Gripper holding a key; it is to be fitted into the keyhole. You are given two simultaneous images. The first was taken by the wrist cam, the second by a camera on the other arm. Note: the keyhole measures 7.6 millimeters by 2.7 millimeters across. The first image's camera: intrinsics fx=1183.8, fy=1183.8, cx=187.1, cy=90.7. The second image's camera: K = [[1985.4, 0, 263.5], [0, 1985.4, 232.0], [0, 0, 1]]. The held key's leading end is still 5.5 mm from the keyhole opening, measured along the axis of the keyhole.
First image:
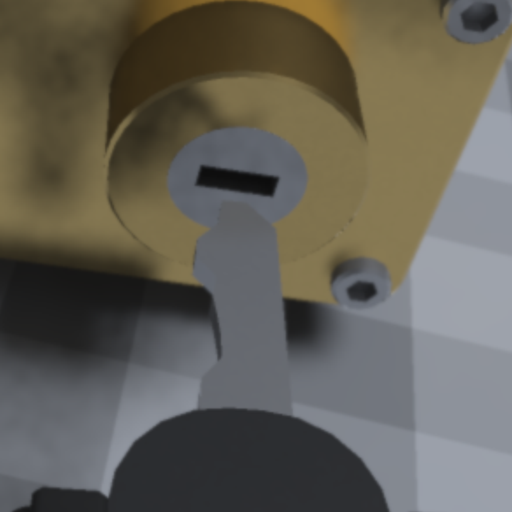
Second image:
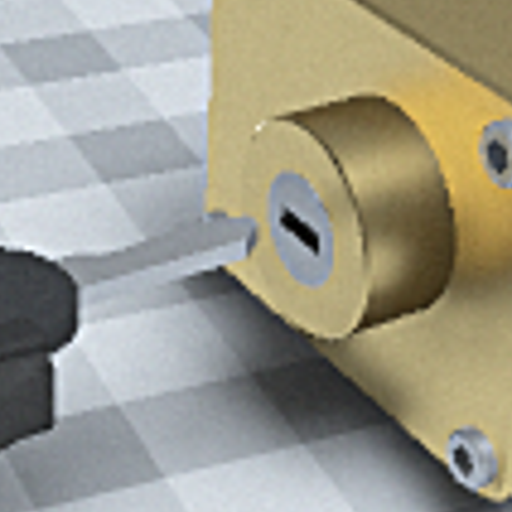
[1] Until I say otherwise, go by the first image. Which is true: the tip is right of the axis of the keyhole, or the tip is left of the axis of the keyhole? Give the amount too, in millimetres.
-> 1 mm left

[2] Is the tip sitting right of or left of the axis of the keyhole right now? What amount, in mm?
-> 1 mm left

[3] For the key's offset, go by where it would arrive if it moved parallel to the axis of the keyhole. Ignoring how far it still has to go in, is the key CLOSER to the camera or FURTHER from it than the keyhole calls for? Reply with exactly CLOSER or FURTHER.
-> CLOSER

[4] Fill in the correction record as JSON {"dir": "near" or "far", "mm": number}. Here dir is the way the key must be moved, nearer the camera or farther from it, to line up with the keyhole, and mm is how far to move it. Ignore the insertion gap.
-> {"dir": "far", "mm": 1}

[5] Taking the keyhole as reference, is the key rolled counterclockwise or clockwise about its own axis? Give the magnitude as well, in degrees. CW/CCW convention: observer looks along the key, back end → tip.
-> 4 degrees counterclockwise

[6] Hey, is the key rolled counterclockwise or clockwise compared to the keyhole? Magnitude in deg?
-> 4 degrees counterclockwise

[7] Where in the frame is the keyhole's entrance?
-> (237, 181)

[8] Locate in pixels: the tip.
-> (232, 210)

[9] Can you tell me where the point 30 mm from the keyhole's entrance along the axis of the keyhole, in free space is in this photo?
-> (252, 453)

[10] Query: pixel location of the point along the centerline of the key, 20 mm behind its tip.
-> (241, 392)

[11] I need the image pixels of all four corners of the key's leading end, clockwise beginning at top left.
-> (222, 200), (246, 202), (242, 220), (218, 218)

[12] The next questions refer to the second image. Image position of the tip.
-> (253, 228)

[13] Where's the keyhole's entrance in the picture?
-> (300, 229)

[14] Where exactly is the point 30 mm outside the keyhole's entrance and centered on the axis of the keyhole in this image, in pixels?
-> (55, 302)

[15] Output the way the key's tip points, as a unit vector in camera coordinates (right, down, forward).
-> [0.84, -0.25, 0.48]

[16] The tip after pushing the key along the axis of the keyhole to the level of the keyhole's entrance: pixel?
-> (295, 215)

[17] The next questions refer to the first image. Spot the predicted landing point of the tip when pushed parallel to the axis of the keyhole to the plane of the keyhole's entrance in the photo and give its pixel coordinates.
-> (230, 169)
